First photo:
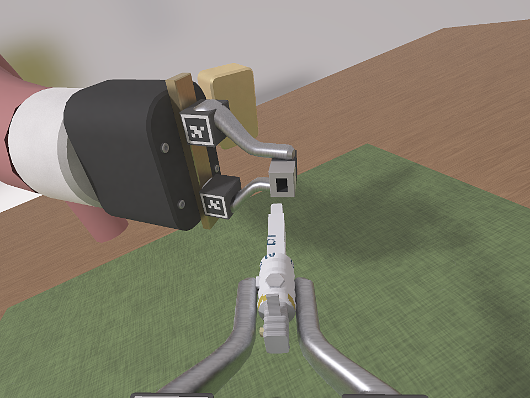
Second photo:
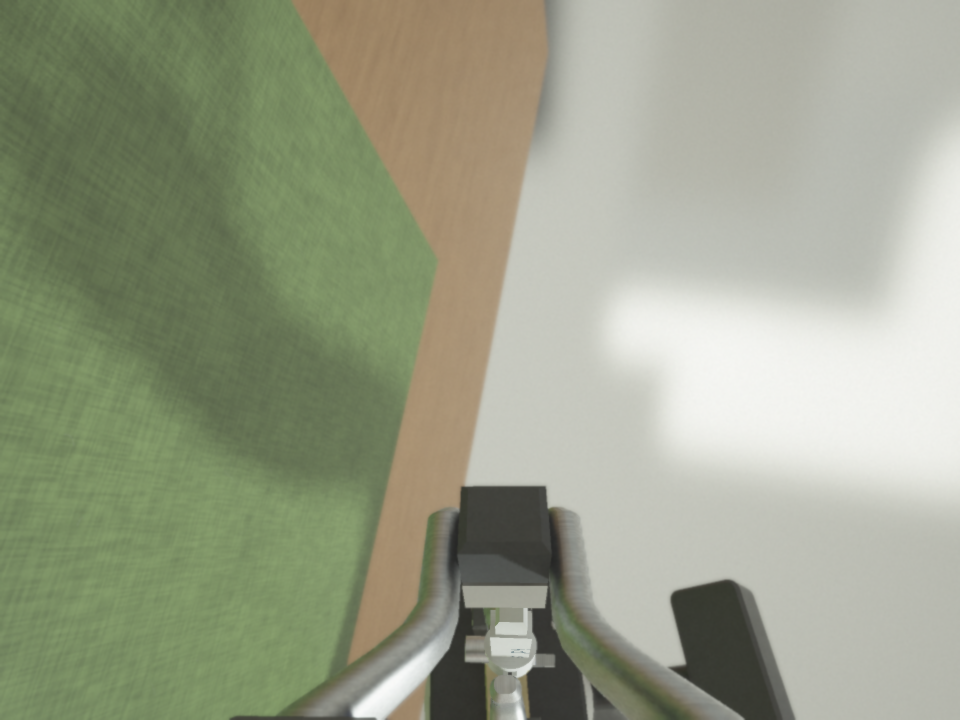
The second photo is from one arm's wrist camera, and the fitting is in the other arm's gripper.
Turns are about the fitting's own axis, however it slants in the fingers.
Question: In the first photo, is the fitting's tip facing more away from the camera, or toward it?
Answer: away
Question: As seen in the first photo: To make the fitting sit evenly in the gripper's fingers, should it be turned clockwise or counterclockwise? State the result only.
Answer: clockwise
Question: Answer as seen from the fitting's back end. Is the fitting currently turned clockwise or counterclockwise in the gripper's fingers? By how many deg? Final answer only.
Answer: counterclockwise, 5°
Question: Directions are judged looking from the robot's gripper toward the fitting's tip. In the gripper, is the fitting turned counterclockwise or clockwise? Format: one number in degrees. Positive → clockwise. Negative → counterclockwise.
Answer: -5
